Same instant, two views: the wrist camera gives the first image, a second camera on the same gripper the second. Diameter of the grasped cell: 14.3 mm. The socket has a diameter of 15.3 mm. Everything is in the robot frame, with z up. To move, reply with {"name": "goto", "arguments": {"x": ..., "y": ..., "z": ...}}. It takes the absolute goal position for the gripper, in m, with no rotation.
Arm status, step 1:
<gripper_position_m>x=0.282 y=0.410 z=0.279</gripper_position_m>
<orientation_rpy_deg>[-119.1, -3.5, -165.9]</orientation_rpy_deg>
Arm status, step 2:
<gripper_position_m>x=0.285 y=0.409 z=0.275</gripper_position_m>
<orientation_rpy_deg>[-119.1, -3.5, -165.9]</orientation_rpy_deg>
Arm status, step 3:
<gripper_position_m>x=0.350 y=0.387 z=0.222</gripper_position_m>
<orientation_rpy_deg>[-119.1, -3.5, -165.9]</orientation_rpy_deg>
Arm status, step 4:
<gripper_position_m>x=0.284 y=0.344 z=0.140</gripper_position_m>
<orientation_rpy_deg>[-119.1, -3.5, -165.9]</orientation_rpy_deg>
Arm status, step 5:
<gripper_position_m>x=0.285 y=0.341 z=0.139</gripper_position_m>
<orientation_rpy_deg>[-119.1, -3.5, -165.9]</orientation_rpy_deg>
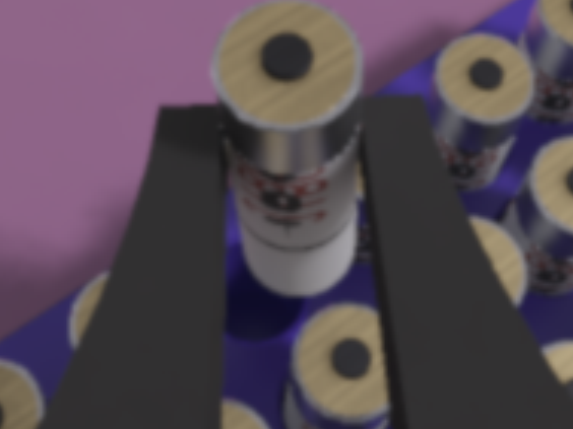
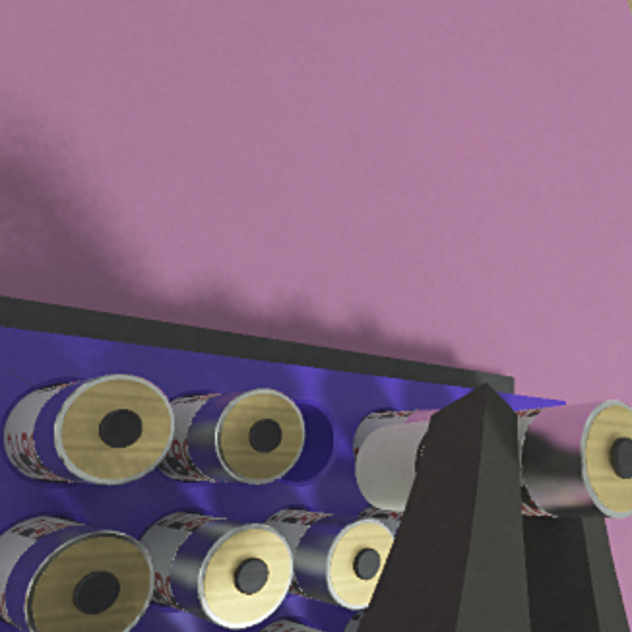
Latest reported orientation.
[-119.1, -3.5, -165.9]
